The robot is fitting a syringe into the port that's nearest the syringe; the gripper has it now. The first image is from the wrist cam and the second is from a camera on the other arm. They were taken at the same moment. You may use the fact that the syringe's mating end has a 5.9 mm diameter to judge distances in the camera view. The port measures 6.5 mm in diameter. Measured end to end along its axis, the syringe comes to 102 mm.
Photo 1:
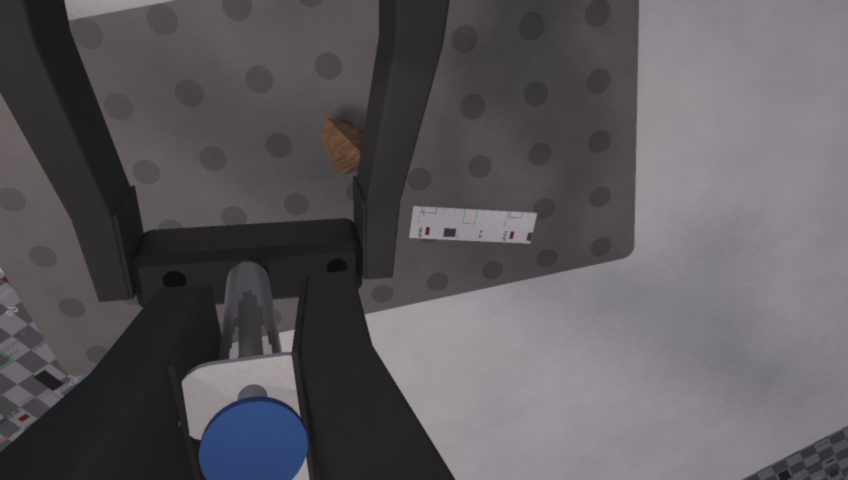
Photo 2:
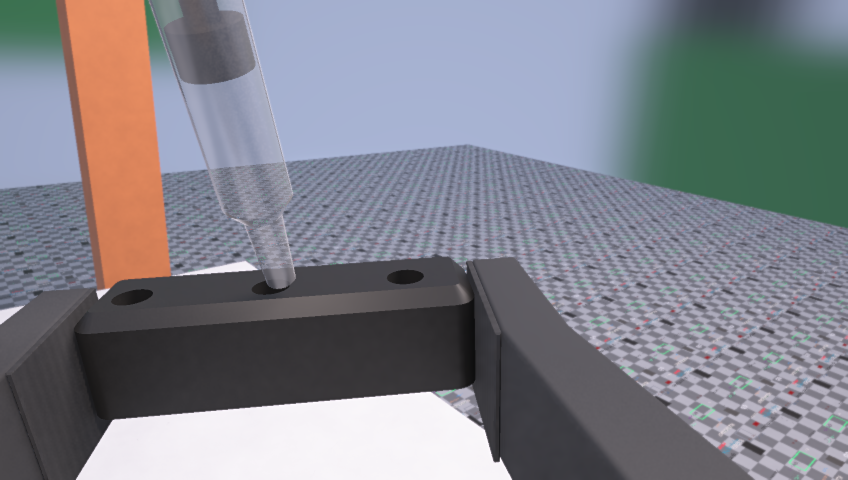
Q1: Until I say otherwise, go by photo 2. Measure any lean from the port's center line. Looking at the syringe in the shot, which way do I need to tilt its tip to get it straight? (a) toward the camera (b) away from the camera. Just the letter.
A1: a
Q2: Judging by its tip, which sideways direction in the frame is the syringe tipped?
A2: Right
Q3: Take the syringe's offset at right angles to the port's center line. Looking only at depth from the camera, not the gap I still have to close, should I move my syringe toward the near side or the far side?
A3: Toward the far side.
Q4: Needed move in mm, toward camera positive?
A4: -4.2 mm
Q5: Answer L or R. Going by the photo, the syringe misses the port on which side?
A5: R
